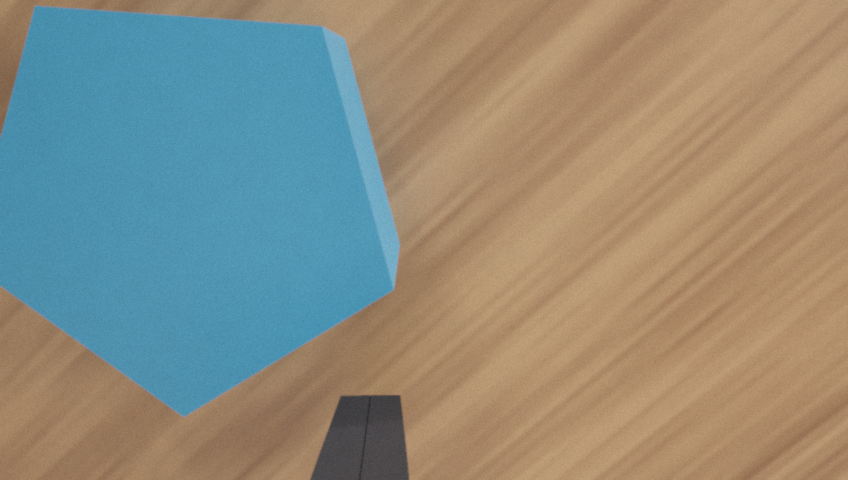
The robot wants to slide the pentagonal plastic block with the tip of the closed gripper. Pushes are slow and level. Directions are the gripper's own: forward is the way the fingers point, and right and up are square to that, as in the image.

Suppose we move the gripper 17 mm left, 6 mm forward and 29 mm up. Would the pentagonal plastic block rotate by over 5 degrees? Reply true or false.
false
